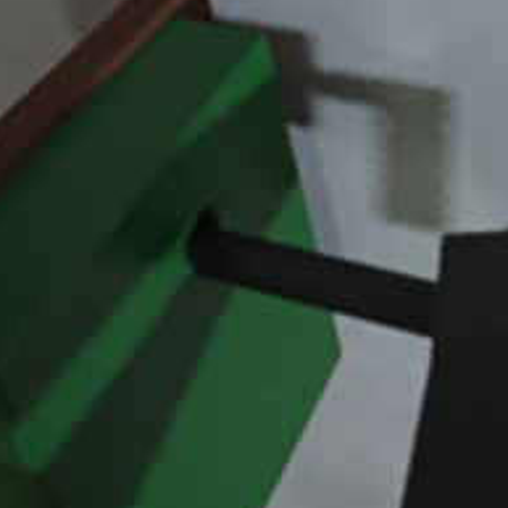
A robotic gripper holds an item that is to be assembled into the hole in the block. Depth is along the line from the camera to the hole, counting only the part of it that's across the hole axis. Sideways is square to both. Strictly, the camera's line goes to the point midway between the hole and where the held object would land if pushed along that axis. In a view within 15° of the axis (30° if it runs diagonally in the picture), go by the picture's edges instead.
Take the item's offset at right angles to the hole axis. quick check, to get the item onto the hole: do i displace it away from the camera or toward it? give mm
away from the camera, 2 mm
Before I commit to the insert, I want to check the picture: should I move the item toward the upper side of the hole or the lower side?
Move it toward the upper side in the picture.
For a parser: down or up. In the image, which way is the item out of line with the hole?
down
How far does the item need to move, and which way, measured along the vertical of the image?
2 mm toward the top
